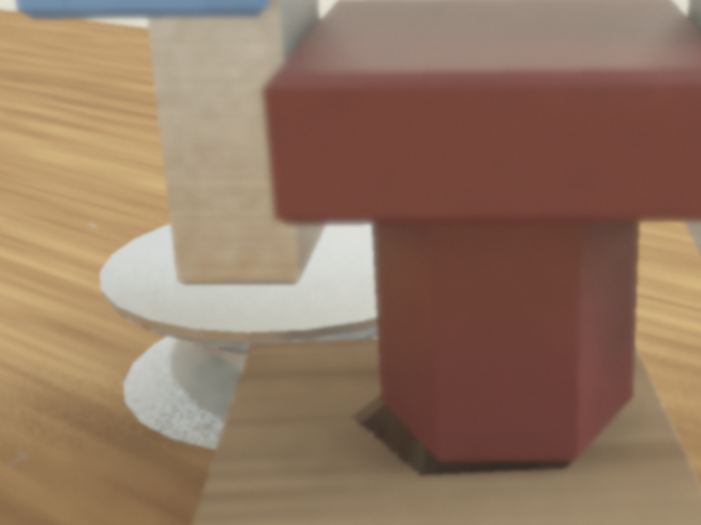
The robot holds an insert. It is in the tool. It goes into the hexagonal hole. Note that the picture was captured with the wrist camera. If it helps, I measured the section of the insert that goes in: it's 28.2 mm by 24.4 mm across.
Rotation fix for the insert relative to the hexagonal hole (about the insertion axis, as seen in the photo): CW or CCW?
CCW
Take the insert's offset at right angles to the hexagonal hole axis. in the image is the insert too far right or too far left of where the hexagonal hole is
too far right
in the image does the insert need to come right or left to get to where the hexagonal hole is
left
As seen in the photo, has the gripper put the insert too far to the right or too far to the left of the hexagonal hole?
It has put it too far to the right.
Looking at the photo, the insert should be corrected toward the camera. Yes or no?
No
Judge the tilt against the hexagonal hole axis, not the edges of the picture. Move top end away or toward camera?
away
